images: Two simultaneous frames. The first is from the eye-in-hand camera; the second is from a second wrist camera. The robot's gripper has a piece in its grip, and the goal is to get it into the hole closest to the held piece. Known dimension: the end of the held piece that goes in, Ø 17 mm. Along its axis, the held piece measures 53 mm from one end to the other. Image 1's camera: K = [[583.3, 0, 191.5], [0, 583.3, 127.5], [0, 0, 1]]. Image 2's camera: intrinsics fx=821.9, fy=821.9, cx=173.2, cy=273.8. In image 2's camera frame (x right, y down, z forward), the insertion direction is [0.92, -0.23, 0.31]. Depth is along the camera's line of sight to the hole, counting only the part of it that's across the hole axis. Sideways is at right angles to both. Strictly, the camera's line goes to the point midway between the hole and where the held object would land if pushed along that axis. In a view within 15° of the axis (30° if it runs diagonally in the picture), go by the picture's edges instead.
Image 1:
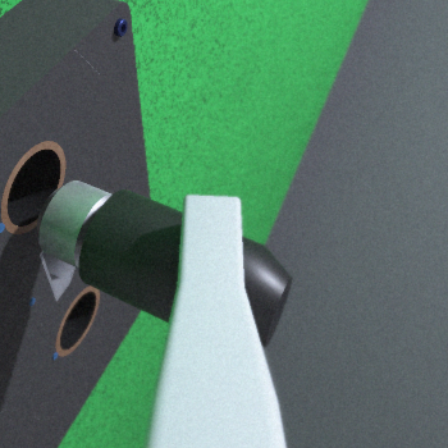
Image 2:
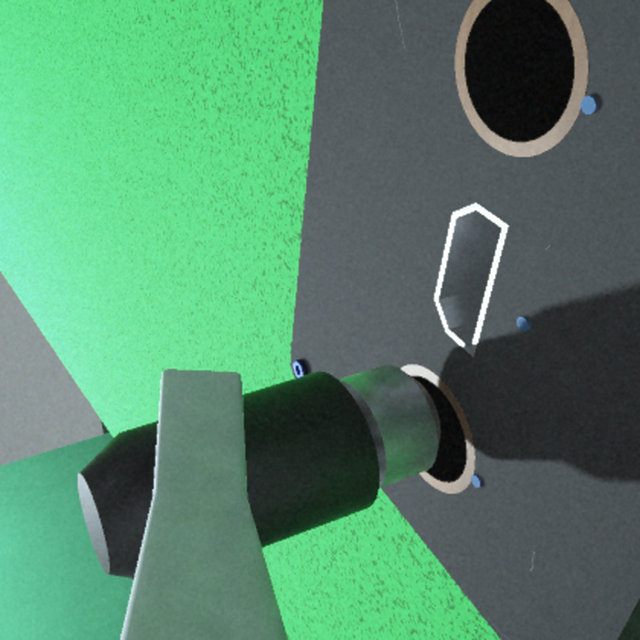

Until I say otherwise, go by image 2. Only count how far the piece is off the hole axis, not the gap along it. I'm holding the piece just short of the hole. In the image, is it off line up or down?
up
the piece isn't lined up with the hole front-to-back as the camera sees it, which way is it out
forward, toward the camera
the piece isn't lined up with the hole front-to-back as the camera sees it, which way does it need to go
back, away from the camera
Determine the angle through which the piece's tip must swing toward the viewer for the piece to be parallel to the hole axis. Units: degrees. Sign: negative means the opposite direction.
0
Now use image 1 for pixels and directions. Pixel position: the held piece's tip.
(54, 212)
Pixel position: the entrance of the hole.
(35, 187)
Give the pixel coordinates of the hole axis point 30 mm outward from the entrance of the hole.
(156, 239)
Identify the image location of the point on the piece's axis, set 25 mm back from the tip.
(153, 256)
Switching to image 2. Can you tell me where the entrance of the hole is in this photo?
(429, 428)
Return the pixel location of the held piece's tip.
(415, 413)
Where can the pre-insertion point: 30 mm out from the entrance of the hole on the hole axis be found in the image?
(264, 486)
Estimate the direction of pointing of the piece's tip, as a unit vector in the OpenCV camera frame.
[0.92, -0.23, 0.31]
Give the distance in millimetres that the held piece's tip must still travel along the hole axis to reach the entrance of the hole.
4.3 mm
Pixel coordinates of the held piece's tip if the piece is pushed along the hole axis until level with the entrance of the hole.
(438, 405)
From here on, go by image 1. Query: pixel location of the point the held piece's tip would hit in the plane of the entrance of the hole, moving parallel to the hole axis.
(38, 206)
